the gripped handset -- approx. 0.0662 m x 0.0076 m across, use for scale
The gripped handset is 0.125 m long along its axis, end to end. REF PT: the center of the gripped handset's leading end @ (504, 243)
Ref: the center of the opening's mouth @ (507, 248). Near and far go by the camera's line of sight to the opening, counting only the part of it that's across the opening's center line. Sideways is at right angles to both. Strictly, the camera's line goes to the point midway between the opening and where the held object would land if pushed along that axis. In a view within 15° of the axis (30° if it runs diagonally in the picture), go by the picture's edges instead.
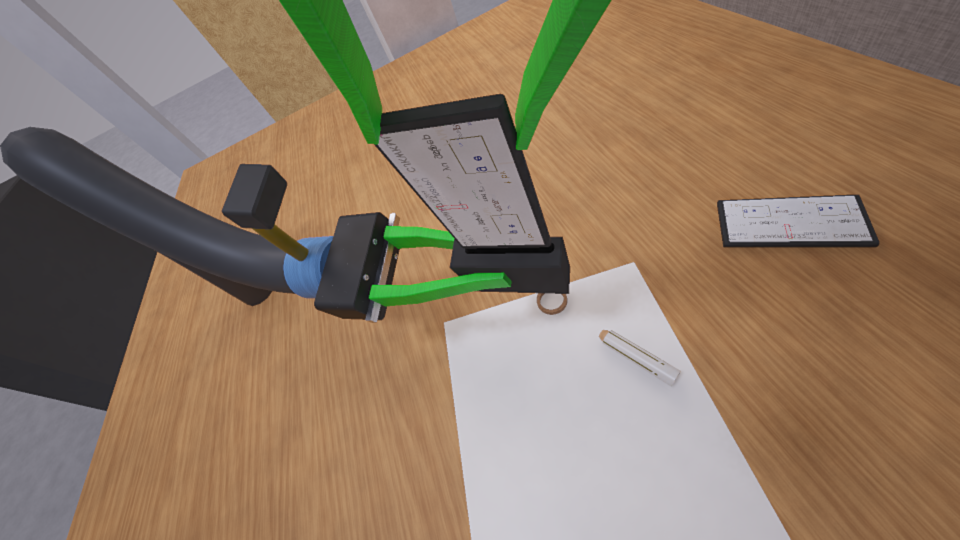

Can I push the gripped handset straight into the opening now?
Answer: Yes. It's lined up and straight, so push it straight in.
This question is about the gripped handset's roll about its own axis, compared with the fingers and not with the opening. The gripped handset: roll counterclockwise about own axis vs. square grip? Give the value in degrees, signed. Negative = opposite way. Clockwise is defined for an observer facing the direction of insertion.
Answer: -8
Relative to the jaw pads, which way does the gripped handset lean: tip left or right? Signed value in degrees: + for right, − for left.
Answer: 22
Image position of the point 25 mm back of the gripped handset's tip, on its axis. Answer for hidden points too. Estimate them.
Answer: (494, 226)
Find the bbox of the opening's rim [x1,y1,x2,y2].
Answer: [465, 242, 553, 254]
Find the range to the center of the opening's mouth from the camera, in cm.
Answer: 26.6 cm
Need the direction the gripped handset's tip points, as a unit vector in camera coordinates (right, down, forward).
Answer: [0.31, 0.36, 0.88]
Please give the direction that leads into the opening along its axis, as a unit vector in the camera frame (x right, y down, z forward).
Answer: [0.31, 0.36, 0.88]
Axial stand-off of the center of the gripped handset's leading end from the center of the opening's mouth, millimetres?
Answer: 8.5 mm
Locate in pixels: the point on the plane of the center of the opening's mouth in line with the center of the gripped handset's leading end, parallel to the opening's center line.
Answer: (507, 248)
